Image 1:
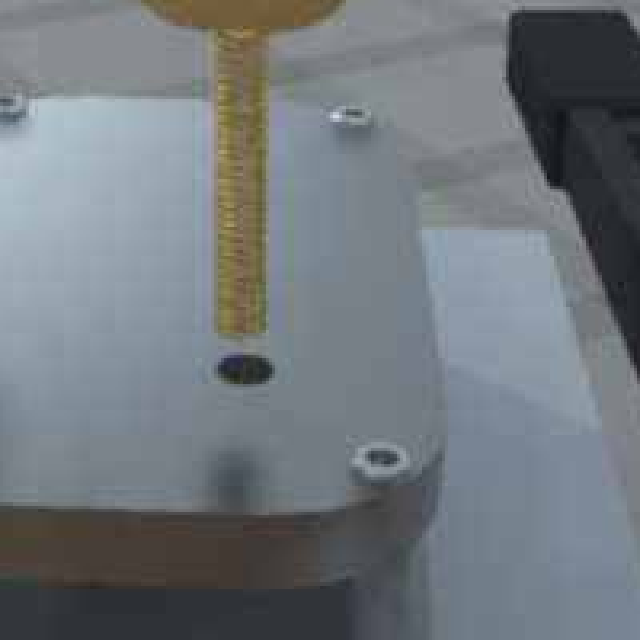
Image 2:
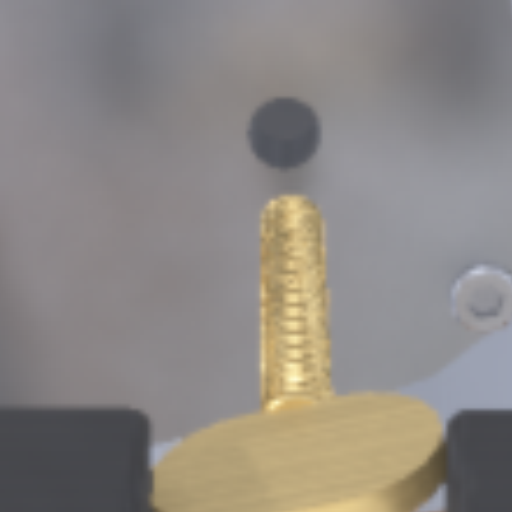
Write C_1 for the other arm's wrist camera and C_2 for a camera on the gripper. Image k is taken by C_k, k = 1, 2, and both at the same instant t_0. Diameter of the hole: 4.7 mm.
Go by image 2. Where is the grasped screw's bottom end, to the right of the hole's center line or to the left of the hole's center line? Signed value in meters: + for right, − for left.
0.000
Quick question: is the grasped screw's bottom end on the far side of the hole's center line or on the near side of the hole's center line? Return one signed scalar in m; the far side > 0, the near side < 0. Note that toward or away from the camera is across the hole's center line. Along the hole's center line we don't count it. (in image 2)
+0.004
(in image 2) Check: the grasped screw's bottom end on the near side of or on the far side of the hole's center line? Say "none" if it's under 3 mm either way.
far side
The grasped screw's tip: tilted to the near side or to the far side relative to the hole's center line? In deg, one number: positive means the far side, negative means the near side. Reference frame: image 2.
-6
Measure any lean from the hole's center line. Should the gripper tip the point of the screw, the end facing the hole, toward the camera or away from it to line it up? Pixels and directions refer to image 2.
Away from it
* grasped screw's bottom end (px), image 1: (240,327)
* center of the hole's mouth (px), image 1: (245,369)
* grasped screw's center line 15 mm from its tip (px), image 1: (240,158)
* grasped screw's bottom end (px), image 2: (291,222)
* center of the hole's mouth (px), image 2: (284,133)
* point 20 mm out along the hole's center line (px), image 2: (285,236)
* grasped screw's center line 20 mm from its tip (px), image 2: (295,374)
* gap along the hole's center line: 0.006 m
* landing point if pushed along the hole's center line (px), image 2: (291,191)
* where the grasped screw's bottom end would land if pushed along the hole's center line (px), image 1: (238,395)
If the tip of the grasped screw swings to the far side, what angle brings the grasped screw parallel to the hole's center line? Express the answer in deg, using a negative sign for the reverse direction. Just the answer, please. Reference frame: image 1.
-6
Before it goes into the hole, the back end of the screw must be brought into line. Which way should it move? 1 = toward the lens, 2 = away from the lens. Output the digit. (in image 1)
2
